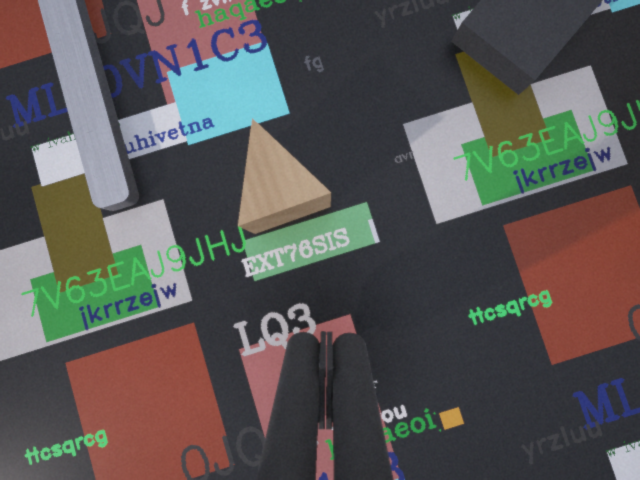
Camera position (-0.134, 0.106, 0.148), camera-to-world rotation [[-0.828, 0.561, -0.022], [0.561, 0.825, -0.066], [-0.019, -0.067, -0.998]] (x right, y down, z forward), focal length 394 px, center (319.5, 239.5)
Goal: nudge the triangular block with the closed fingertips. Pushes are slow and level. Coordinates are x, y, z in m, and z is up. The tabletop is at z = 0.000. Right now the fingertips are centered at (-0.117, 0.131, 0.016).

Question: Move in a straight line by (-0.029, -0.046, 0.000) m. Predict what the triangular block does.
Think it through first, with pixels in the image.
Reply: The push goes from (326, 357) to (319, 193).
In the image, it goes mostly up.
The center of mass is at (279, 187).
The push's line passes right of the center of mass.
Pushing up, right of the center of mass, turns it counterclockwise.
Answer: It slides, and turns counterclockwise by about 30° (seen from above).

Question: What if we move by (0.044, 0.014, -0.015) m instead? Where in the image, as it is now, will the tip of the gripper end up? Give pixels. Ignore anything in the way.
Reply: (247, 449)

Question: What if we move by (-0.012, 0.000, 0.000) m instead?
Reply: (356, 337)

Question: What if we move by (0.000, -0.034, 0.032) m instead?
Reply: (250, 274)
